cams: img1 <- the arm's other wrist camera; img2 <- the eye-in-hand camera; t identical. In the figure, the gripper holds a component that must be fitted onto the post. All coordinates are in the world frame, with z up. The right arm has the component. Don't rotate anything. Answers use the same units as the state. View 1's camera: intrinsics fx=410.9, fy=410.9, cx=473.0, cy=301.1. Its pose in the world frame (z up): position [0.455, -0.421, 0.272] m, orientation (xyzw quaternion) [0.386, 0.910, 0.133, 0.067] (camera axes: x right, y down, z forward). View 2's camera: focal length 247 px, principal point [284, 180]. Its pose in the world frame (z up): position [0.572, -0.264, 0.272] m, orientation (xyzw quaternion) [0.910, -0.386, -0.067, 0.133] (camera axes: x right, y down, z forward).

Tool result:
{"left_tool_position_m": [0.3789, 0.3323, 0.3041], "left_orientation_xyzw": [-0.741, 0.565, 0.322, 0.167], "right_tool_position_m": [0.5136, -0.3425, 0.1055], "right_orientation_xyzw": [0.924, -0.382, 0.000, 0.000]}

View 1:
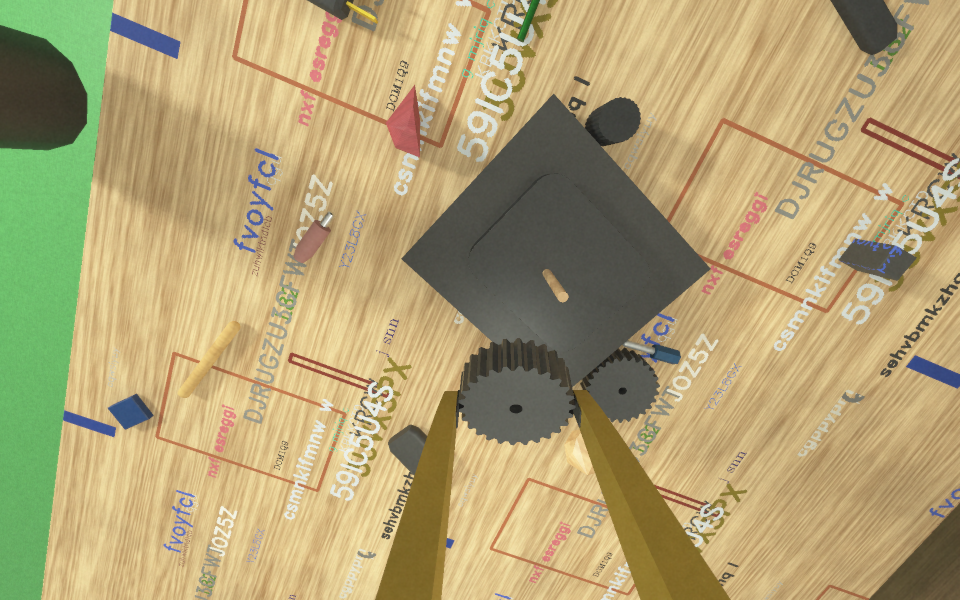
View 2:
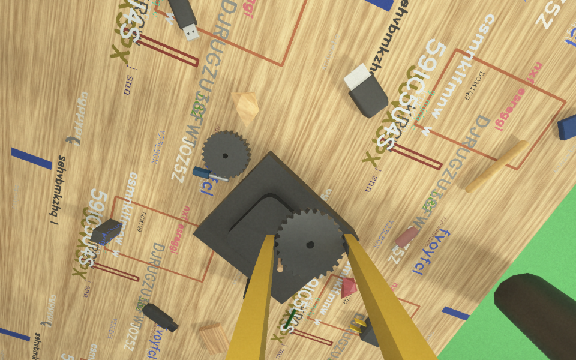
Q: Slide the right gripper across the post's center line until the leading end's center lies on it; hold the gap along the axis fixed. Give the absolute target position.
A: [0.4714, -0.3523, 0.1055]
